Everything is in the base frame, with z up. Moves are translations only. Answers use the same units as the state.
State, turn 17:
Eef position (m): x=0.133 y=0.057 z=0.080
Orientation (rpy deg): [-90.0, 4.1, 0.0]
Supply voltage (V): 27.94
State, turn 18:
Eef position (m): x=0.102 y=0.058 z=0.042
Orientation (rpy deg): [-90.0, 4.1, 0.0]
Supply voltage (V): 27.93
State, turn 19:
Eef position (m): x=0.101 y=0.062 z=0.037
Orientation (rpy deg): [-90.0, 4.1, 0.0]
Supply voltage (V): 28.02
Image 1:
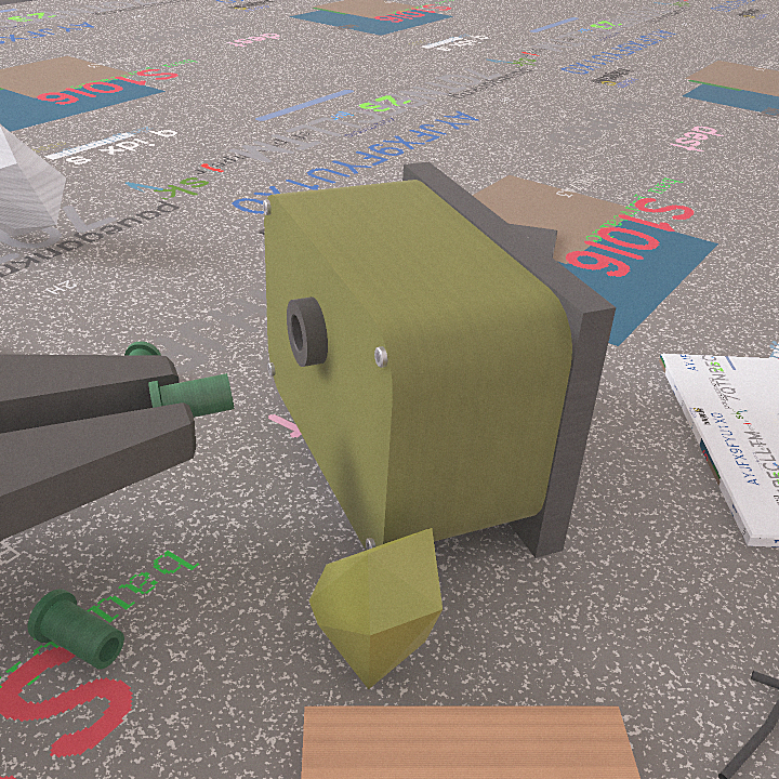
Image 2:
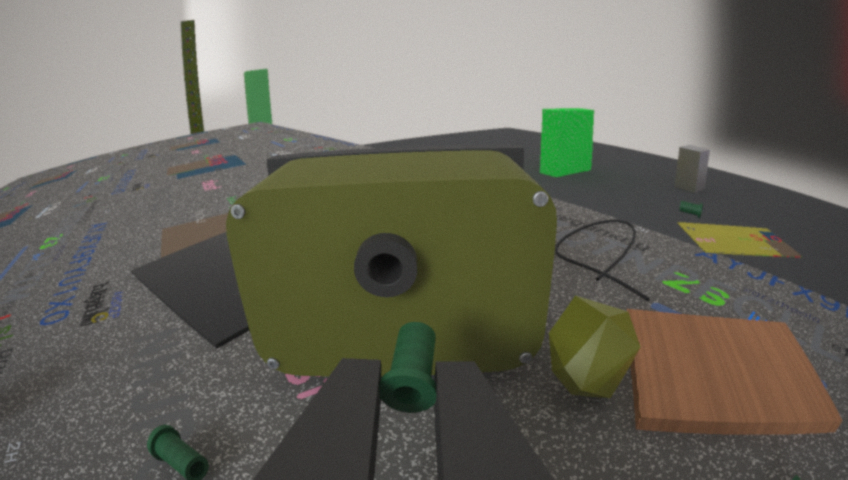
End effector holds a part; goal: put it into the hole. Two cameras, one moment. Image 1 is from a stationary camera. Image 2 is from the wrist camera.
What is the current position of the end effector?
x=0.101 y=0.062 z=0.037
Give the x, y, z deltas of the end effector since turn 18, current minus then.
x=-0.001 y=0.004 z=-0.005
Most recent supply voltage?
28.02 V
